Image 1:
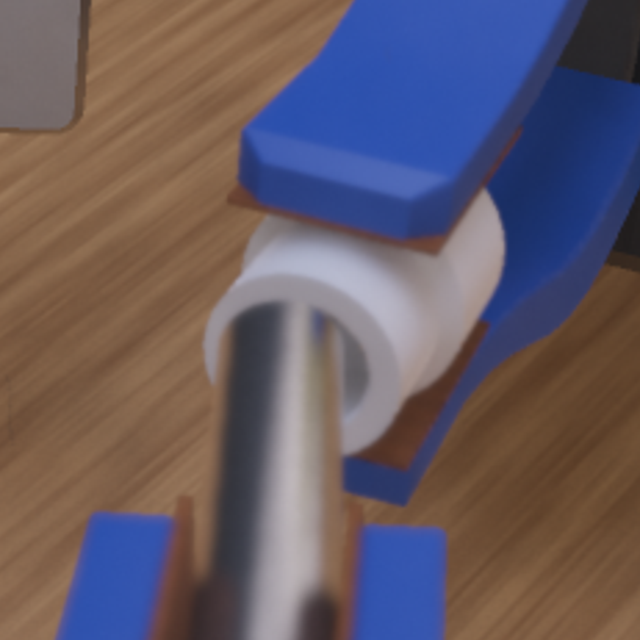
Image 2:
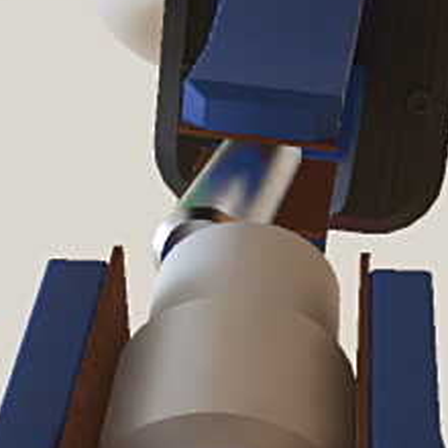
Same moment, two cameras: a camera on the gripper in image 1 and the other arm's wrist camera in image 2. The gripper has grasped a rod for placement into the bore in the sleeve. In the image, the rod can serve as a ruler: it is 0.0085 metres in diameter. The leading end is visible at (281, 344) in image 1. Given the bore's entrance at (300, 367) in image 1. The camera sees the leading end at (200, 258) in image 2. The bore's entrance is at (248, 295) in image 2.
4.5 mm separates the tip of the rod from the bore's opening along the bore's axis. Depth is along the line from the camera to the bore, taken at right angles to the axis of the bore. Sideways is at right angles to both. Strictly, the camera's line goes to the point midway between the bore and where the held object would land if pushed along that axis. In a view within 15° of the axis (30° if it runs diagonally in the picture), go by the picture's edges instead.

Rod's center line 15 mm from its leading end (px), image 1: (273, 486)
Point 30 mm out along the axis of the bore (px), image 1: (120, 613)
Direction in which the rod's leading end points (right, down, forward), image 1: [-0.02, -0.58, 0.82]
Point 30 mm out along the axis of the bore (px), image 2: (272, 102)
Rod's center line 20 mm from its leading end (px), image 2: (239, 193)
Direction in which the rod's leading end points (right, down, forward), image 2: [-0.10, 0.20, -0.97]
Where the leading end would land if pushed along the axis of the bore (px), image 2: (194, 292)
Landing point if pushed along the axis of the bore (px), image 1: (304, 314)
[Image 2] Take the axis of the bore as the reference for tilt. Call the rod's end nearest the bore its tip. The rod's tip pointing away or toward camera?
toward
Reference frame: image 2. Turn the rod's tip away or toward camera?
away
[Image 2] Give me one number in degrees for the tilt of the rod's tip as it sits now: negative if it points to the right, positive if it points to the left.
+7°
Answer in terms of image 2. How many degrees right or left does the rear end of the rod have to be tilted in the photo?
7° left.
